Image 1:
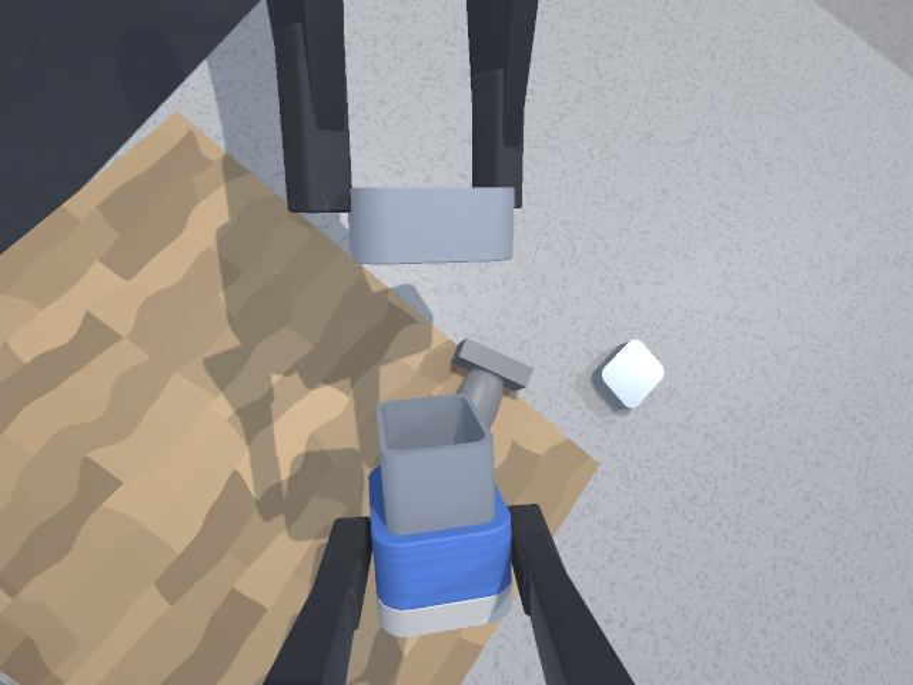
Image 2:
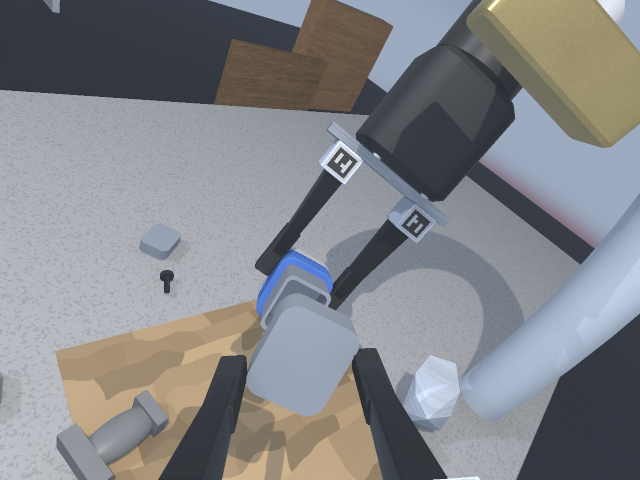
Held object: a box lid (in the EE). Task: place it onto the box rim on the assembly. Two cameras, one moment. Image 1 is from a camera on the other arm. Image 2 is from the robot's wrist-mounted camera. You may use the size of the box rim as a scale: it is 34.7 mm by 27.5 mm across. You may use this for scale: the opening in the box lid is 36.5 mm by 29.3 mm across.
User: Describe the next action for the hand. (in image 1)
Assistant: Tilt the box lid's back end 2° to the left, pivoting on its leading end. Roll it 2° clockwise, as seen from its back end. Shift the box lid 1 mm to the left and 3 mm further from the camera. Then guide it straight on.
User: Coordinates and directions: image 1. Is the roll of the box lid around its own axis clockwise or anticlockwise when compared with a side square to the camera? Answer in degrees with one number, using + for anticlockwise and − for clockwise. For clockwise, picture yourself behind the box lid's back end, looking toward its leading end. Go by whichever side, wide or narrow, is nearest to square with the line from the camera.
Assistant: 9
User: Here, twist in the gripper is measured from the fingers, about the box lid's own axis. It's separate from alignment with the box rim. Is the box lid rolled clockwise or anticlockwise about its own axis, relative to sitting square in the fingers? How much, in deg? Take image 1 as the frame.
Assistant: 30° clockwise
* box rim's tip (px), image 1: [430, 420]
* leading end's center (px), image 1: [424, 253]
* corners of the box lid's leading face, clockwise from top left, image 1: [349, 248], [472, 245], [522, 260], [355, 265]
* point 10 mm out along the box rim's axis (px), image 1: [428, 385]
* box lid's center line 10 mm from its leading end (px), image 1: [423, 210]
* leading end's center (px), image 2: [302, 345]
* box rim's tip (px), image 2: [295, 311]
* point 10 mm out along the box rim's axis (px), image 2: [296, 319]
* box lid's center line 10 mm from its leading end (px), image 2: [302, 357]
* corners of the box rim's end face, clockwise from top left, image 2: [289, 272], [333, 296], [301, 347], [257, 326]
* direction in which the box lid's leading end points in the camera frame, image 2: [-0.06, -0.21, 0.98]
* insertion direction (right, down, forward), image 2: [-0.09, -0.22, 0.97]
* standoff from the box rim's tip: 44 mm
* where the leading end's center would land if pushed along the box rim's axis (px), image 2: [298, 305]
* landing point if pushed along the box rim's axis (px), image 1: [434, 425]
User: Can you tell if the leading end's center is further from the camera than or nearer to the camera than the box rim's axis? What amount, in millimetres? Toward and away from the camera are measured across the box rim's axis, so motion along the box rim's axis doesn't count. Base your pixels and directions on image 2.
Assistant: 3 mm nearer
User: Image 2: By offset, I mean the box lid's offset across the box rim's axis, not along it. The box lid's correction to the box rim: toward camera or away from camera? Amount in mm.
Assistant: Away from camera, 3 mm.
